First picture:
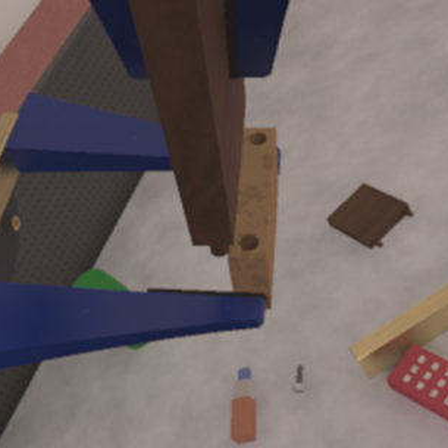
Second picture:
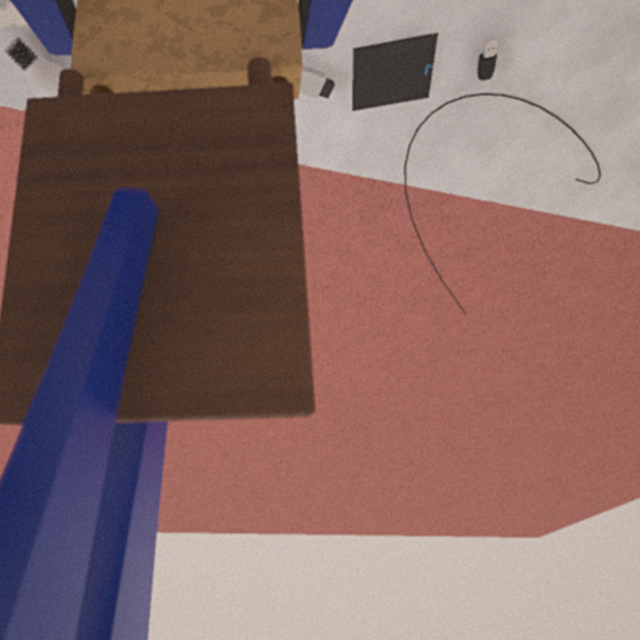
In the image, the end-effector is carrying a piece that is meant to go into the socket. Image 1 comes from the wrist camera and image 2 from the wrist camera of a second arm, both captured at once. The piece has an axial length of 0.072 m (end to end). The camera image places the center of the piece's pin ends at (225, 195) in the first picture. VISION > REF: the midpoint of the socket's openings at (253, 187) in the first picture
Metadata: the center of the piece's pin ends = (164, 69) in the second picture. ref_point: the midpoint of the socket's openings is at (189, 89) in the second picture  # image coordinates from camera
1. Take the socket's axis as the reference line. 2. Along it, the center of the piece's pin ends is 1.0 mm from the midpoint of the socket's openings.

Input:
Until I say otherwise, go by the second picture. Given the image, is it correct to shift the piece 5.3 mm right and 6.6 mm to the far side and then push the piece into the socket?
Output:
Yes. It's already straight, so go ahead.
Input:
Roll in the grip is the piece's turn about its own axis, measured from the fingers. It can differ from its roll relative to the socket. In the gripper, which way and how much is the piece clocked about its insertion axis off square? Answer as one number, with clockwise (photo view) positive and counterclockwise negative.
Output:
4°
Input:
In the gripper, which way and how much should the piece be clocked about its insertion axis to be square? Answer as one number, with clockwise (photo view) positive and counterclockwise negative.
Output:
-4°
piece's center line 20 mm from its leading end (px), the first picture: (216, 134)
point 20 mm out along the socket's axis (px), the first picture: (247, 126)
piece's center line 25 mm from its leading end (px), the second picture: (162, 173)
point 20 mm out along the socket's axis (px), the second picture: (188, 166)
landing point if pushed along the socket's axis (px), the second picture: (164, 65)
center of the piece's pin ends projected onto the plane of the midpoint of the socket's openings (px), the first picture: (226, 197)
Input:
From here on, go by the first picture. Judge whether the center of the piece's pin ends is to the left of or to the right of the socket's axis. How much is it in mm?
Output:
8.0 mm left
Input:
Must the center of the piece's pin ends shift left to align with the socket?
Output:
no
